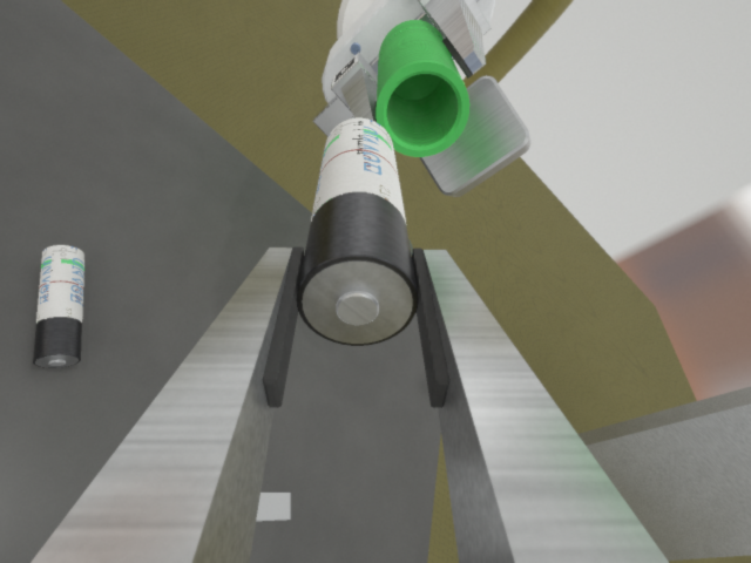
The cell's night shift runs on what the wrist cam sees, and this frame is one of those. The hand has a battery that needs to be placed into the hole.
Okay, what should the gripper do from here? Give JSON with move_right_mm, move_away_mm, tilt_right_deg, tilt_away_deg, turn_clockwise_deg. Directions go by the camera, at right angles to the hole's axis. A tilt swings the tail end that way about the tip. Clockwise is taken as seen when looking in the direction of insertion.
{"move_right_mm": 19.6, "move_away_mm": -7.8, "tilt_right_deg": -3, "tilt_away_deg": 4, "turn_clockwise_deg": 0}
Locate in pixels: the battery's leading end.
[359, 152]
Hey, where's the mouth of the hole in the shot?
[422, 113]
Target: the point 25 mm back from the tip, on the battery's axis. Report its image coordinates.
[358, 189]
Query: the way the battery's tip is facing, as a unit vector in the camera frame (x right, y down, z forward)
[-0.01, -0.62, 0.78]
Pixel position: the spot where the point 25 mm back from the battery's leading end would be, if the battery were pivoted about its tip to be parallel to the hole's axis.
[354, 195]
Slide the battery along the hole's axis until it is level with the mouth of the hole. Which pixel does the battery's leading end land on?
[360, 141]
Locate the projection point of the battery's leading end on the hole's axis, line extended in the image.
[424, 123]
